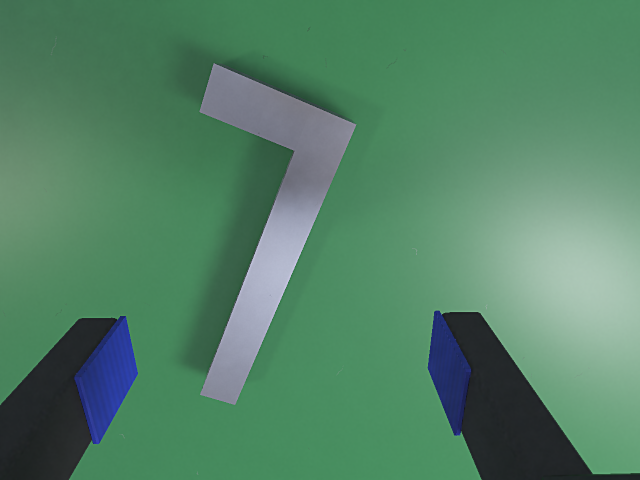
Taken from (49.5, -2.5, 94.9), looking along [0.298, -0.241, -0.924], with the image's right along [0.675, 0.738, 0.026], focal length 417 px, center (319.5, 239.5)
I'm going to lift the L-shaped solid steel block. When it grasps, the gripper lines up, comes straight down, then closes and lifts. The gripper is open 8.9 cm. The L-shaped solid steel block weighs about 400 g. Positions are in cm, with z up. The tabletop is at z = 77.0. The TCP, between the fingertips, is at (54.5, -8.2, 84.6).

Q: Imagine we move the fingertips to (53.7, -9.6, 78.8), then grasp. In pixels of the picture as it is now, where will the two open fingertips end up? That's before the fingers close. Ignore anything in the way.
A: (148, 269) and (356, 266)

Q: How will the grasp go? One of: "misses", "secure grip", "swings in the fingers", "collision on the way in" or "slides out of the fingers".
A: misses

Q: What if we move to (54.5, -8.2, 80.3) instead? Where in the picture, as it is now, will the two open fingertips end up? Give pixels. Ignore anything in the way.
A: (175, 277) and (401, 274)
